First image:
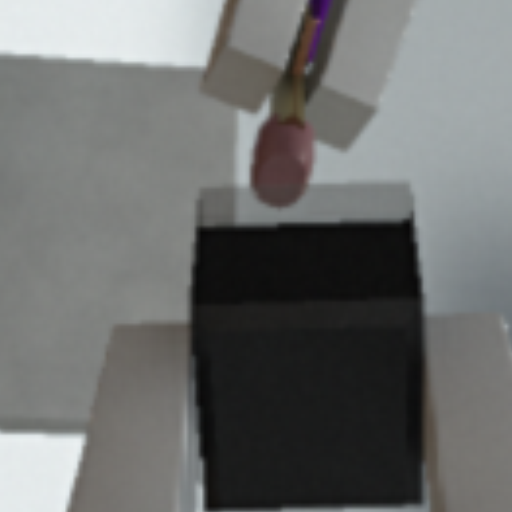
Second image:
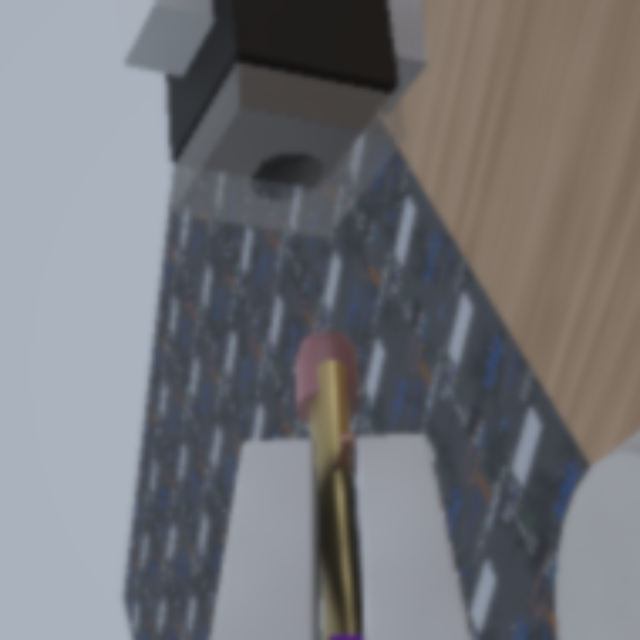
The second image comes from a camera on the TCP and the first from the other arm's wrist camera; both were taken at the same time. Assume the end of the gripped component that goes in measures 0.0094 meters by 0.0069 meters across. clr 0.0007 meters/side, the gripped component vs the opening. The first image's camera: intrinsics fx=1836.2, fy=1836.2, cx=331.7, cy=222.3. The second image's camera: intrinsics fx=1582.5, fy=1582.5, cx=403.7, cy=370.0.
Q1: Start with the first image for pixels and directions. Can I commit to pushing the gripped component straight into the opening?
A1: Not yet. Tilt the gripped component's tail end 2° left, pivoting on its tip. Roll it 17° clockwise, as seen from its tail end. Shift the gripped component 3.0 mm right. Then guide it straight in.

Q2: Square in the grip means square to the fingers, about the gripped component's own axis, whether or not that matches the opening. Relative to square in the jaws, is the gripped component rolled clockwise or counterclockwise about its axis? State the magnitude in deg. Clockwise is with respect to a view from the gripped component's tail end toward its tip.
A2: 9° clockwise
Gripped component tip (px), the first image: (280, 181)
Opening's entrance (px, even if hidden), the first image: (308, 284)
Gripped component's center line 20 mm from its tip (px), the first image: (287, 100)
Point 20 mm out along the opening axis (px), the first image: (306, 191)
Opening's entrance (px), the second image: (286, 177)
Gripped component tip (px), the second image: (324, 346)
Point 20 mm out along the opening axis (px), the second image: (299, 320)
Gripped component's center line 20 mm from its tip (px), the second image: (335, 502)
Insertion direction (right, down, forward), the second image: [-0.11, -0.90, 0.43]
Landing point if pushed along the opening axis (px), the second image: (308, 181)
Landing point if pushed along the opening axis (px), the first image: (279, 286)

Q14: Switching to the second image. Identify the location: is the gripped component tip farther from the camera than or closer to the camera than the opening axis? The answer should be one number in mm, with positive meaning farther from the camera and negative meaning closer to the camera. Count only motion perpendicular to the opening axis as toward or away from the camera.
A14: 1.4

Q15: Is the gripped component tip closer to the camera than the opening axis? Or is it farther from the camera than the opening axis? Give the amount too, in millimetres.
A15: 1.4 mm farther
